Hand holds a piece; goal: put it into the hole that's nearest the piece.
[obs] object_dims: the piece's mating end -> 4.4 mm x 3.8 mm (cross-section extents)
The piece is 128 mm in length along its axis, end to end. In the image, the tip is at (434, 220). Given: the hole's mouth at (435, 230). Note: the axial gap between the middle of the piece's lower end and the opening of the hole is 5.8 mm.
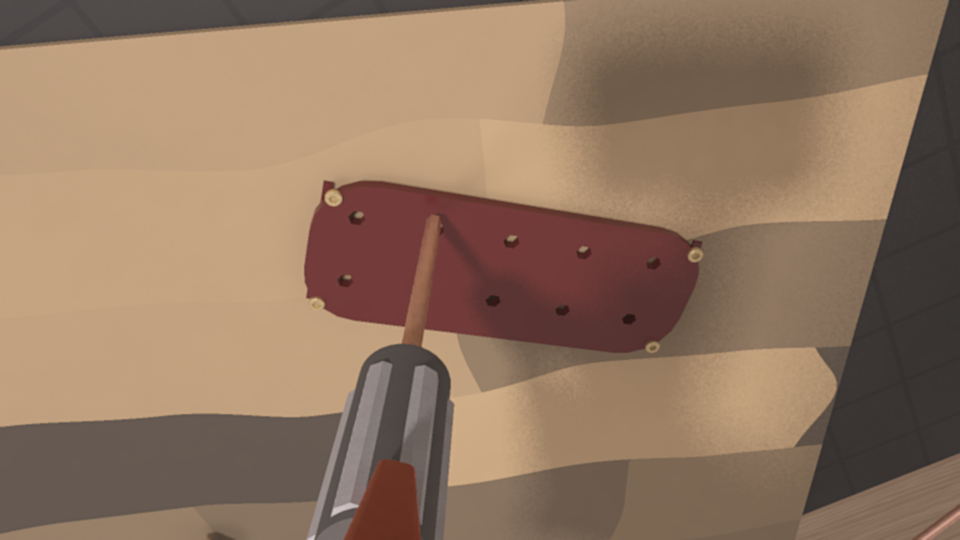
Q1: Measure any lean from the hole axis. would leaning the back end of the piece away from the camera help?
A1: yes

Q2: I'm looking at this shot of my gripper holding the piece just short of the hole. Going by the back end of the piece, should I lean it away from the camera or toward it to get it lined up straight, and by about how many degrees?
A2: Away from the camera, 8.3°

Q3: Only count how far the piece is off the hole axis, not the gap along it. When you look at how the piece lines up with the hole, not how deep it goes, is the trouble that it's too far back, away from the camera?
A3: No

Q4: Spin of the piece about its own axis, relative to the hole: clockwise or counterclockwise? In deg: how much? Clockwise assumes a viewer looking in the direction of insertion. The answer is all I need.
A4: clockwise, 0.1 deg

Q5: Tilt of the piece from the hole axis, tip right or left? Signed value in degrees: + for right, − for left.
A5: +6.4

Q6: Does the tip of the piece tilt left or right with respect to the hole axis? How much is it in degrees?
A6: right, 6.4 deg

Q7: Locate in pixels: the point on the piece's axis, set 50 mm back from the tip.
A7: (418, 307)

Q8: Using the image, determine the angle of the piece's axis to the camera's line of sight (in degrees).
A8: 24.2 deg

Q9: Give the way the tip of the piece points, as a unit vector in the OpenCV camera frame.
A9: [0.02, -0.46, 0.89]

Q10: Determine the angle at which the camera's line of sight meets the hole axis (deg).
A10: 32.4 deg

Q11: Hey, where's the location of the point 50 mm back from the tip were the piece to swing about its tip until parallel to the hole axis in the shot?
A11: (445, 330)

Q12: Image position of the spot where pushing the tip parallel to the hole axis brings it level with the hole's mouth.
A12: (433, 210)

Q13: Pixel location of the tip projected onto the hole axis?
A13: (436, 240)

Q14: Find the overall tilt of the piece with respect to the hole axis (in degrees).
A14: 10.5 deg

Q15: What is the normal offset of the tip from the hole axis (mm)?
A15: 7 mm
